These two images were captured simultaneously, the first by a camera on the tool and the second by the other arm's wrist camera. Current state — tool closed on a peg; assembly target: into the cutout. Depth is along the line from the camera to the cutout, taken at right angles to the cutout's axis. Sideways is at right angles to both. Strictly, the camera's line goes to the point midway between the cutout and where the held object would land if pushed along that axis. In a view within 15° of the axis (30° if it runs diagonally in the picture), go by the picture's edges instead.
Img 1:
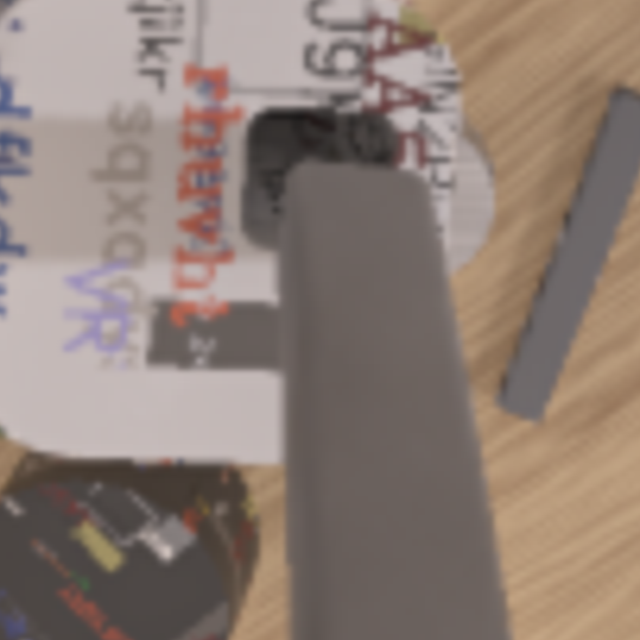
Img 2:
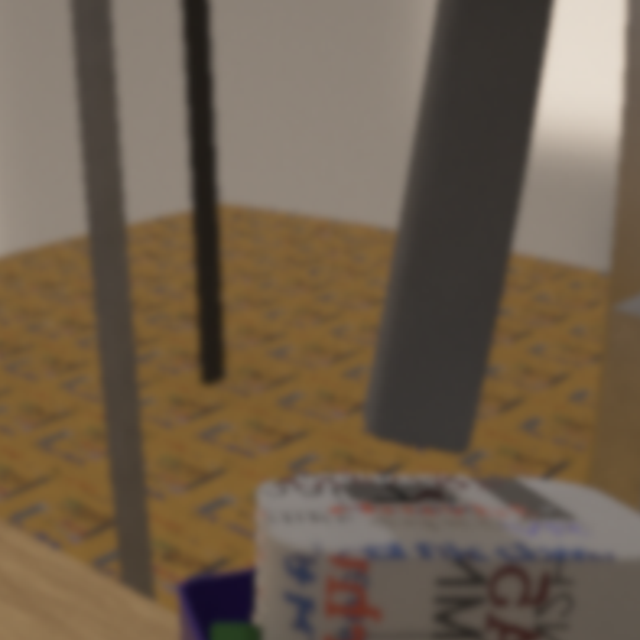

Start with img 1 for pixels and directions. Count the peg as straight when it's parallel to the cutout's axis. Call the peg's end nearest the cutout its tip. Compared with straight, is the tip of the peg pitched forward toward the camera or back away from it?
The tip is pitched forward toward the camera.
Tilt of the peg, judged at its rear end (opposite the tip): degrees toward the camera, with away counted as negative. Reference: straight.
-6°
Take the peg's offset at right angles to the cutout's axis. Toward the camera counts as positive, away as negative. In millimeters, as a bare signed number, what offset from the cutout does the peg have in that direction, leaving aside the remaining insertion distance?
-2.2
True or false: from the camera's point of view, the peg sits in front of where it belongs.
False
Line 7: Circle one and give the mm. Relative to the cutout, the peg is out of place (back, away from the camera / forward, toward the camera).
Back, away from the camera, 2.2 mm
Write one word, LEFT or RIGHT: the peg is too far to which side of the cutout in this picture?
RIGHT
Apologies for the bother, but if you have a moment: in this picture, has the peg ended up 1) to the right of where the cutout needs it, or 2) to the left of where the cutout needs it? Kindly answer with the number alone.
1
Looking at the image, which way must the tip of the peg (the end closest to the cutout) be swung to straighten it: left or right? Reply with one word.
left
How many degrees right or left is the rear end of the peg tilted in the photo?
8° left.
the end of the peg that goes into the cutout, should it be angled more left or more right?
left
